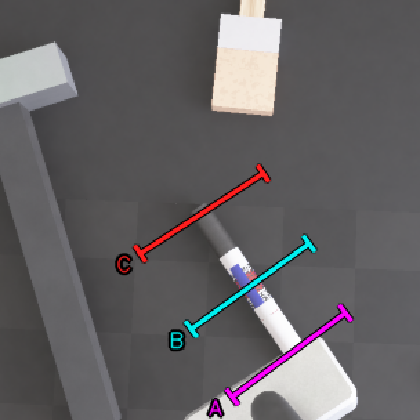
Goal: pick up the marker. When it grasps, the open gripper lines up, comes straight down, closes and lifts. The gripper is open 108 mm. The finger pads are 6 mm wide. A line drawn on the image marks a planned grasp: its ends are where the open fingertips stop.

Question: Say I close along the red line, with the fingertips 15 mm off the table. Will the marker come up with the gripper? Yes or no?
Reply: No
